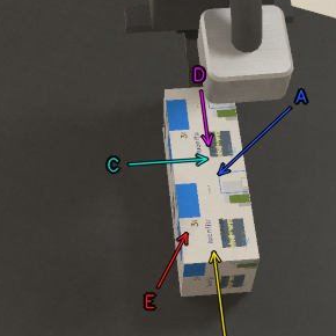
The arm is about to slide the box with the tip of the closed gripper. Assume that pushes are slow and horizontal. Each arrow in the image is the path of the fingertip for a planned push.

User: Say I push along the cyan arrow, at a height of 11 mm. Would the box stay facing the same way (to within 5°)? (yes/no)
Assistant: no
